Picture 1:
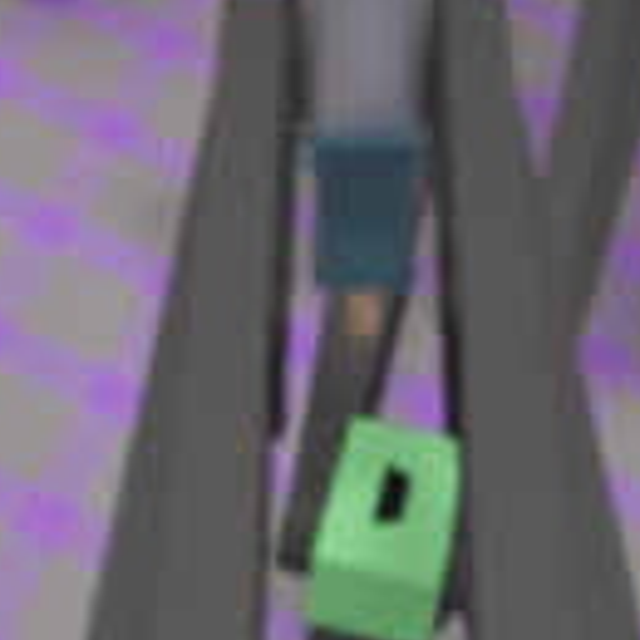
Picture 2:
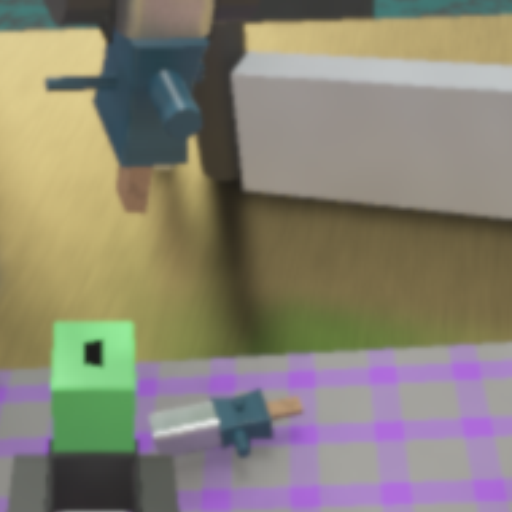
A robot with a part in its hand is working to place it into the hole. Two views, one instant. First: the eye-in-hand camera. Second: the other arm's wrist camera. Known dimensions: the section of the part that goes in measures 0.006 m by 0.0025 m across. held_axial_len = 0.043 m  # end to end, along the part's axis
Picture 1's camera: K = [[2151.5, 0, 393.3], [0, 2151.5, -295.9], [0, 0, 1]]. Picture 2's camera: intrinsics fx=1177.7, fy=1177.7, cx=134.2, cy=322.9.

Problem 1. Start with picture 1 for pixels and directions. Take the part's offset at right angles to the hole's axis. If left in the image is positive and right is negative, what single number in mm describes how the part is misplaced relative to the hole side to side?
+4.1 mm
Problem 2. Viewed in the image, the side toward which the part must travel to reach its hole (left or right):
Right
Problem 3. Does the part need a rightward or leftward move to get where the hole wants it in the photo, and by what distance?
Rightward, 4.1 mm
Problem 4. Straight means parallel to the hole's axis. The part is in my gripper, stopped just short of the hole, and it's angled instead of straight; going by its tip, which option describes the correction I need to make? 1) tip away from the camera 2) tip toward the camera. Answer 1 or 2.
1
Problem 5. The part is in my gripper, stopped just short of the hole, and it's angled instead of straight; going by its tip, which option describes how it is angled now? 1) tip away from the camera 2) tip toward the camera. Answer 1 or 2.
2
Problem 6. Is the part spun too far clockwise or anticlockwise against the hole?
anticlockwise
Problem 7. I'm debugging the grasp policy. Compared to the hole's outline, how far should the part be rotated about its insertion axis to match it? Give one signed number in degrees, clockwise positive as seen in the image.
13.5°
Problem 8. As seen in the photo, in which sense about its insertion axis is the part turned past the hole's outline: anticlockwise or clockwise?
anticlockwise
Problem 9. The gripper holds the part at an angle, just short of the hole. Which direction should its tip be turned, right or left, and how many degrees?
Left, 4.1 degrees
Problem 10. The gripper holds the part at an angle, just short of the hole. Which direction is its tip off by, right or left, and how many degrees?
Right, 4.1 degrees
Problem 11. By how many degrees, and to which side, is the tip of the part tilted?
4.1° to the right
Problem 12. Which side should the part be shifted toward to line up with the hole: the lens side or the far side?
the lens side
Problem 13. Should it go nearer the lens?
Yes
